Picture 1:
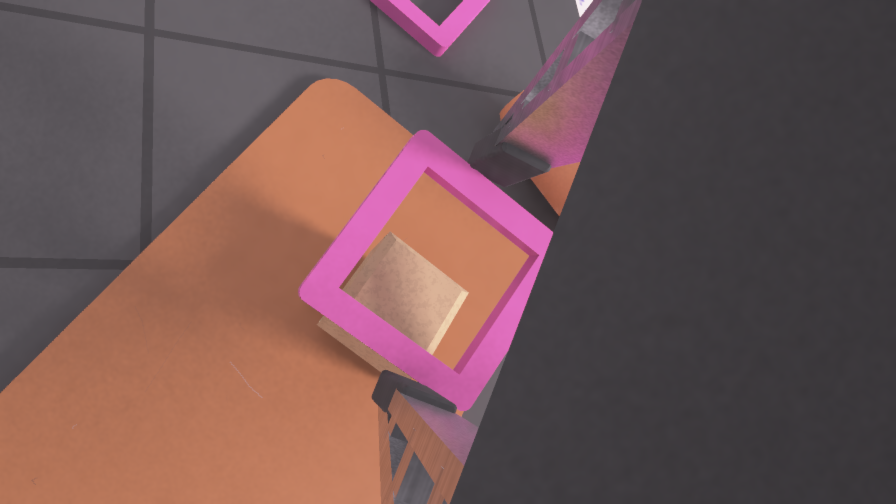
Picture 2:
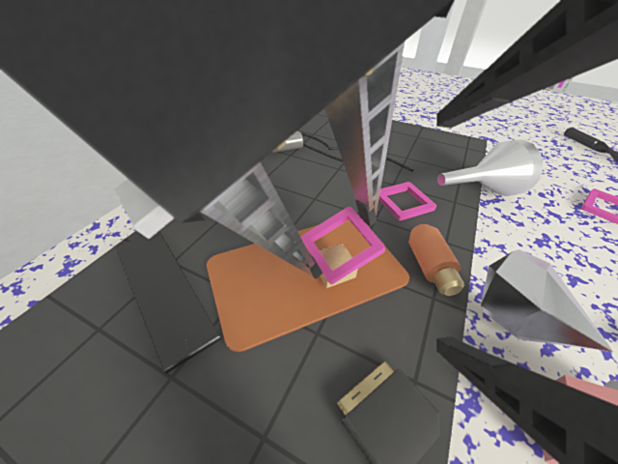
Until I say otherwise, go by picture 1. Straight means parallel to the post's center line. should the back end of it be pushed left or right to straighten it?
right
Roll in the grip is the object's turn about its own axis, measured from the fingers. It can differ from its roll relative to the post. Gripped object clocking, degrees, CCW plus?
-13°
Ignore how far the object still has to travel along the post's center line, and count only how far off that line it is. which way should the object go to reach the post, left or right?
left
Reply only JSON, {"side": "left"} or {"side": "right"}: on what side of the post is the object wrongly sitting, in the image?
{"side": "right"}
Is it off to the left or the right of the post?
right
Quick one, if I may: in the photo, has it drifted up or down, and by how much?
Up, 2.6 mm
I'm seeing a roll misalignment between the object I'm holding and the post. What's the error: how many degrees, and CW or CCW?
2° CCW
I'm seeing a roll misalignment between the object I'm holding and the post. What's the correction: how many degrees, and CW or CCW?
2° CW
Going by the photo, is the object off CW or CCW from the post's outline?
It's off 2° CCW.
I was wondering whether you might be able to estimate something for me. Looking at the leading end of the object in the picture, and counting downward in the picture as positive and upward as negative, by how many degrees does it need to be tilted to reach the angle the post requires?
+20°
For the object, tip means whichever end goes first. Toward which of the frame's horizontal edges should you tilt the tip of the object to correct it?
Toward the bottom edge
